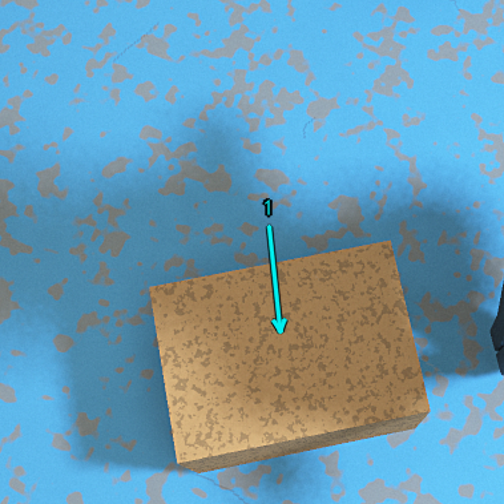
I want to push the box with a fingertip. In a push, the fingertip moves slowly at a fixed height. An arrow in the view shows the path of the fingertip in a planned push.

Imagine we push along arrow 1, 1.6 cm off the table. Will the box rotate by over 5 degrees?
No
